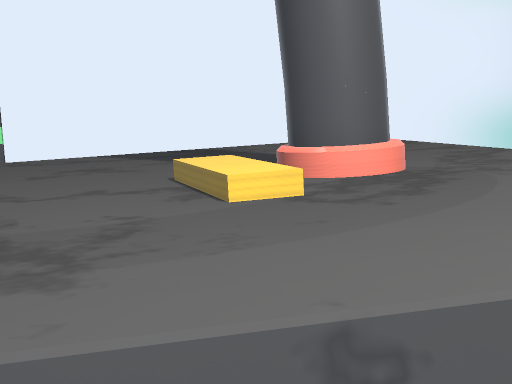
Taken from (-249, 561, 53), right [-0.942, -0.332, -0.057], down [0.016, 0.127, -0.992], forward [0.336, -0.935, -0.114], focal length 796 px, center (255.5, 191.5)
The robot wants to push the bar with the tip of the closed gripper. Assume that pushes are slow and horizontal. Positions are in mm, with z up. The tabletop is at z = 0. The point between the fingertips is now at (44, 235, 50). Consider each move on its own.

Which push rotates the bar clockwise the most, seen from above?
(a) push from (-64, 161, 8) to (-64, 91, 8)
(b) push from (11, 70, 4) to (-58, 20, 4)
(b)

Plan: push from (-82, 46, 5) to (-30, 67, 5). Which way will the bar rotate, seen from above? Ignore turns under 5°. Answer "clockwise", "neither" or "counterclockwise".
counterclockwise

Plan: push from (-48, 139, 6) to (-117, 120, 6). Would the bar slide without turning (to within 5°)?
No

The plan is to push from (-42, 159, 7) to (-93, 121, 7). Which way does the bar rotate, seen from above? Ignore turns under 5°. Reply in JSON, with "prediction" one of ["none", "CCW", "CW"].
{"prediction": "CCW"}

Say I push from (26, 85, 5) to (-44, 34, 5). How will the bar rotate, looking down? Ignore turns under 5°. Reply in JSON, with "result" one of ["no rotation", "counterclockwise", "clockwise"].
{"result": "clockwise"}

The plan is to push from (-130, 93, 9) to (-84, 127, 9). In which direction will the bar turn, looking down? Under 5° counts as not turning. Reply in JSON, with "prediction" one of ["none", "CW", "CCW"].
{"prediction": "CW"}

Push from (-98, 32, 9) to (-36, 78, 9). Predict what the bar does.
It slides, and turns counterclockwise by about 30° (seen from above).

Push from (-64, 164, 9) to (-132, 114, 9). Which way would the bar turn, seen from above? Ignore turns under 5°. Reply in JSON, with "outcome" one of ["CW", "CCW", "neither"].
{"outcome": "CCW"}

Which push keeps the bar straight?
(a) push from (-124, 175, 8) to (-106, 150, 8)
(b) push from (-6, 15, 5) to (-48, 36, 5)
(a)
